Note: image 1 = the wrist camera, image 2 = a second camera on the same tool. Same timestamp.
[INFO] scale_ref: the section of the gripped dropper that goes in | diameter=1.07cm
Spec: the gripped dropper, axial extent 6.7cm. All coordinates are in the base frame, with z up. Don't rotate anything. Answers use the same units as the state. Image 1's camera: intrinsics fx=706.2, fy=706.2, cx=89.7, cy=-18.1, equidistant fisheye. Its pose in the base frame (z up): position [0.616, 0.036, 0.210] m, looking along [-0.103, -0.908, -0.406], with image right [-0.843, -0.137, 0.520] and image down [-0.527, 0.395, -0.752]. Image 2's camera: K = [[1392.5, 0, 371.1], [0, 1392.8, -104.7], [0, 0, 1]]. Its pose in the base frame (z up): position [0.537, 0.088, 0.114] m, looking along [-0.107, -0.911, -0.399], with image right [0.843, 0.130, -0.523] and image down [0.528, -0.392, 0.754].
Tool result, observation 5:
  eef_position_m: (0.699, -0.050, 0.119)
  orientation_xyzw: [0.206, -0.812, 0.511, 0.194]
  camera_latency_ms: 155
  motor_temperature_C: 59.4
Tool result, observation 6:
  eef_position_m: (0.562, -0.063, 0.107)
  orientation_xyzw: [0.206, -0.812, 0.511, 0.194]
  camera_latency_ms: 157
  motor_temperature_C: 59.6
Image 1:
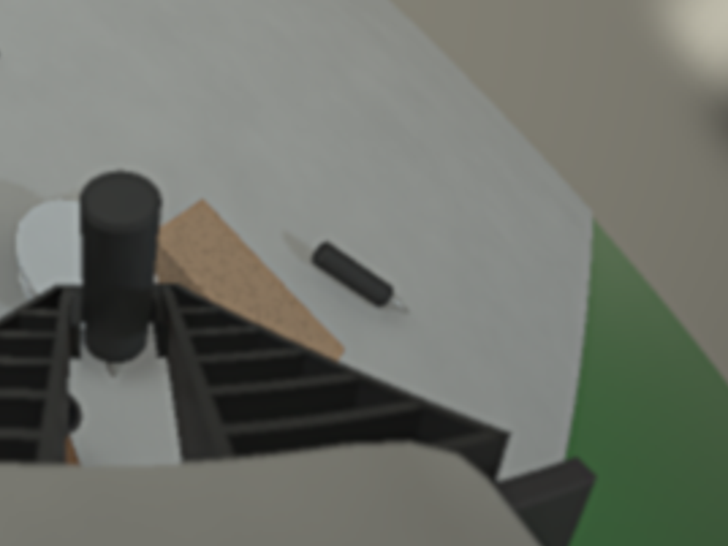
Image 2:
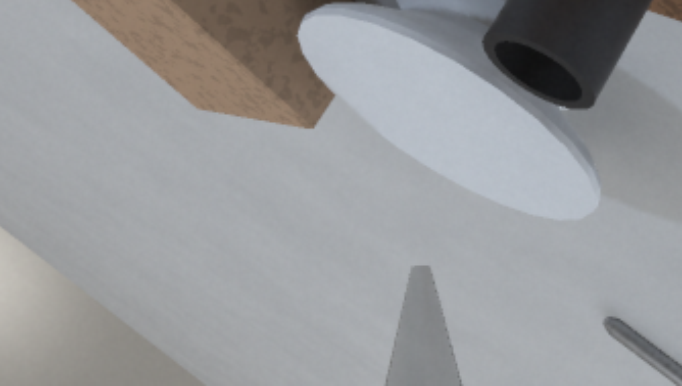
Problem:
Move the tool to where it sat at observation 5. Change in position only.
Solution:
(0.137, 0.013, 0.012)

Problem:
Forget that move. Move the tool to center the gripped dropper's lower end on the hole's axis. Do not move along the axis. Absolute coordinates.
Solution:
(0.562, -0.064, 0.107)
